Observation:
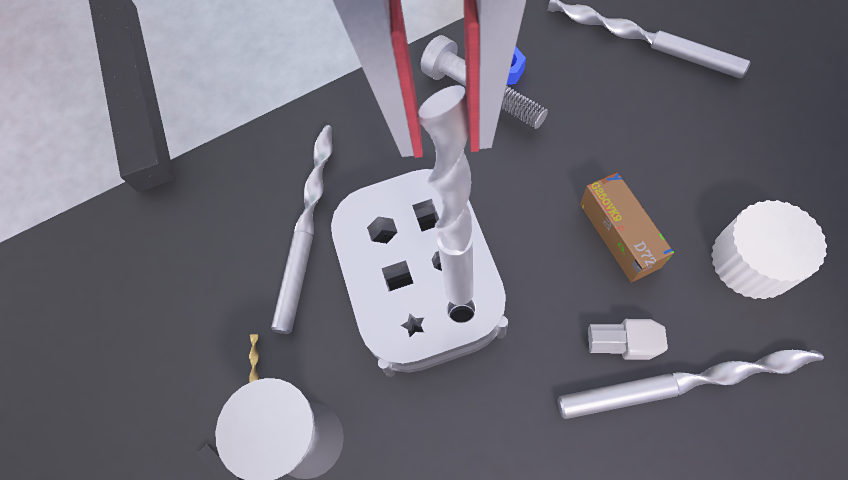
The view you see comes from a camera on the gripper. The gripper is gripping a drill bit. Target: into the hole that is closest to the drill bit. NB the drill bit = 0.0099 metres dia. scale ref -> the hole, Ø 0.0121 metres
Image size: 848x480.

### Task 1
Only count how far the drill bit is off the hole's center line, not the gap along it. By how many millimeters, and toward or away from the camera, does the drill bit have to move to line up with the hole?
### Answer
6.7 mm away from the camera.
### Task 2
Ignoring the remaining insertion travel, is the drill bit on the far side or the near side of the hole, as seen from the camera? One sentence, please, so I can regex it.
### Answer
It is on the near side.
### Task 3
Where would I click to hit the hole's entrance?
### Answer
[461, 308]
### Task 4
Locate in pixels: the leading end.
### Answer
[459, 292]
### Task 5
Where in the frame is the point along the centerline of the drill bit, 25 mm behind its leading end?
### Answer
[457, 269]
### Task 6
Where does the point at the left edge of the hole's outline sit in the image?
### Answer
[447, 310]
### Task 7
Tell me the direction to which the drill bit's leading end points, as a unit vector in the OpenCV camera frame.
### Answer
[0.08, 0.38, 0.92]
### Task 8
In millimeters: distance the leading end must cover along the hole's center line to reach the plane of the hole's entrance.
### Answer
44.5 mm
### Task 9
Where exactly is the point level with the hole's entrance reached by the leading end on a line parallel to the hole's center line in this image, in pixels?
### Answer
[462, 323]
